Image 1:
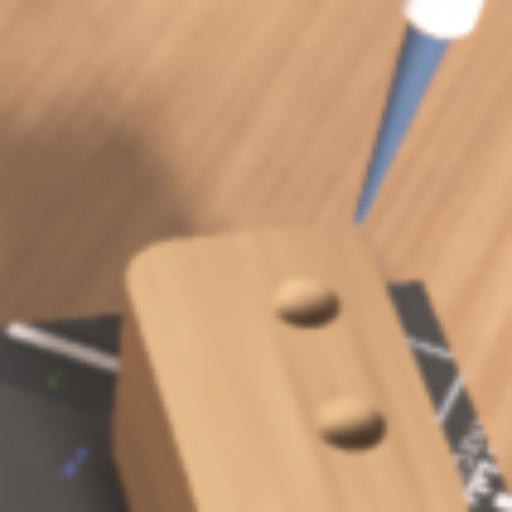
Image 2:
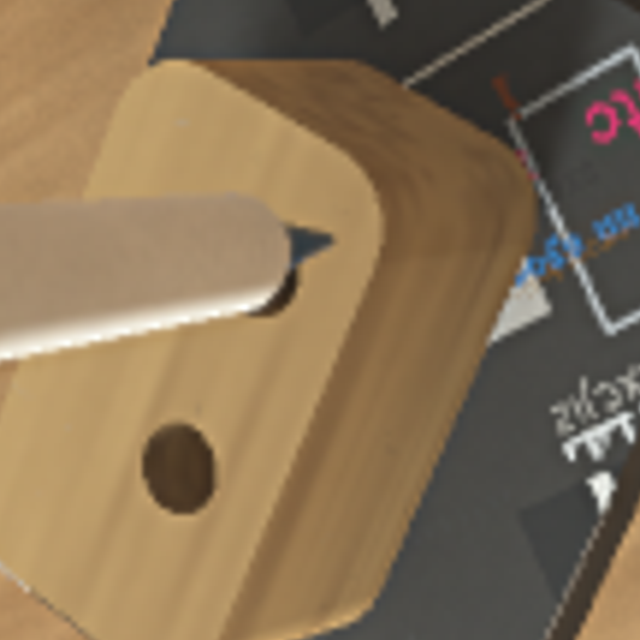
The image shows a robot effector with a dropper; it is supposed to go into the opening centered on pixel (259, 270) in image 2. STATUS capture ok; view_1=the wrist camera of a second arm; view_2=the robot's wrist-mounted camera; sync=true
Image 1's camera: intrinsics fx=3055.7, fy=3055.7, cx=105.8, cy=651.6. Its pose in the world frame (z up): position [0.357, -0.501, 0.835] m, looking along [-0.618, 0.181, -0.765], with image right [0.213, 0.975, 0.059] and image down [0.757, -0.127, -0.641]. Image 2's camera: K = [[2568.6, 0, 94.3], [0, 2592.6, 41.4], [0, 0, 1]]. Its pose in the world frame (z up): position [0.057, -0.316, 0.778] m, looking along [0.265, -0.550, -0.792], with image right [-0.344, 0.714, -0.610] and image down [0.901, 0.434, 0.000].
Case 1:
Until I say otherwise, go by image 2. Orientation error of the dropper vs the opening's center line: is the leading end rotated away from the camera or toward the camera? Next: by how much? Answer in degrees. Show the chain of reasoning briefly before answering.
If it were straight, the dropper would be seen about 33° from end-on
It's seen about 15° from end-on
Its back end leans 33 - 15 = 18° toward the camera, so its leading end points away from the camera
Answer: Away, 18°
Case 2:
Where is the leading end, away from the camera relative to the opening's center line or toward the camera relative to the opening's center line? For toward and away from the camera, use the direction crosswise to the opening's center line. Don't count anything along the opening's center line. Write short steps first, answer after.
Image 2: leading end at (328, 240), opening at (259, 270)
Image 1: leading end at (357, 223), opening at (305, 304)
Let g be the gap along the axis, d the offset away from image 2's camera, and s the offset downward in image 2
s ≈ -1.7 mm
In image 2 it looks -5.6 mm out along the axis: 0.56 g + 0.83 d + 0.01 s = -5.6
In image 1 it looks 9.6 mm out along the axis: 0.73 g - 0.56 d - 0.39 s = 9.6
Solving: g = 4.7 mm, d = -9.9 mm
Answer: Toward
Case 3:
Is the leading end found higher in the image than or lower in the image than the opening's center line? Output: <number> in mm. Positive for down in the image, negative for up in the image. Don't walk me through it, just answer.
-1.7
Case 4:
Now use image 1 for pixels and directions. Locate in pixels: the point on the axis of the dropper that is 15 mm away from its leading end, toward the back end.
(401, 104)
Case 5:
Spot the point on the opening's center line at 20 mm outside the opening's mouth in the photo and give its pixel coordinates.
(326, 165)
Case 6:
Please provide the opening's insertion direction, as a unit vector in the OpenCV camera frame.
[-0.06, 0.64, 0.77]
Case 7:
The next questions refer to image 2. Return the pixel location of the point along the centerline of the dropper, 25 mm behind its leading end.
(237, 251)
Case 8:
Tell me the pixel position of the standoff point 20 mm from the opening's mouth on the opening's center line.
(112, 288)
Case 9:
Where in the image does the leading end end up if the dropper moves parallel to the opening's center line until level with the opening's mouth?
(360, 236)
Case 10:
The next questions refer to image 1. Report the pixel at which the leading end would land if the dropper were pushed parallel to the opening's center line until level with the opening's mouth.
(352, 254)
